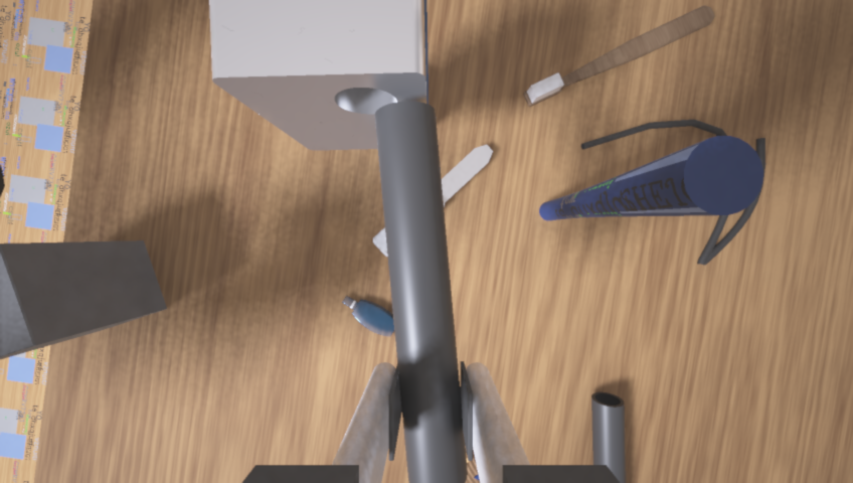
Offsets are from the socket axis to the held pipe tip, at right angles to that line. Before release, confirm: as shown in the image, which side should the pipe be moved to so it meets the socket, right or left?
Left
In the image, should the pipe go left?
Yes
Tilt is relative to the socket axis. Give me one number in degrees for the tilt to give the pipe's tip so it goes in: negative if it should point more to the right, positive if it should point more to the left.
-4°
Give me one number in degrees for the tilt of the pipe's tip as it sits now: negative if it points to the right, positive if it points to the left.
+4°
